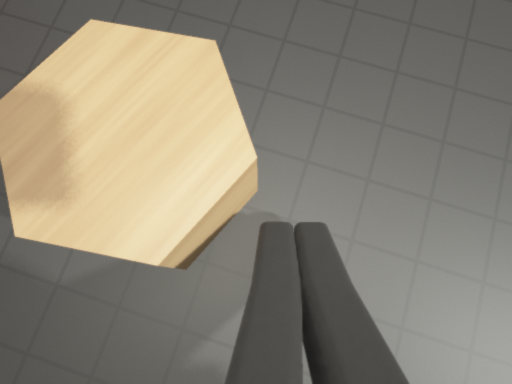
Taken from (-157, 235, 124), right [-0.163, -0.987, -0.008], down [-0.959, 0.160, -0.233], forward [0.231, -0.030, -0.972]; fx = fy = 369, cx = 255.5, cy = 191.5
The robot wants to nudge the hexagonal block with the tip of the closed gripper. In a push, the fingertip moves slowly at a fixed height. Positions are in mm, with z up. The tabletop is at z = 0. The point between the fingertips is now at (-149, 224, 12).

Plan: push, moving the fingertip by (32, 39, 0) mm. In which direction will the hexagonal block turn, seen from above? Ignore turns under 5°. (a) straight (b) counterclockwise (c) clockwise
a
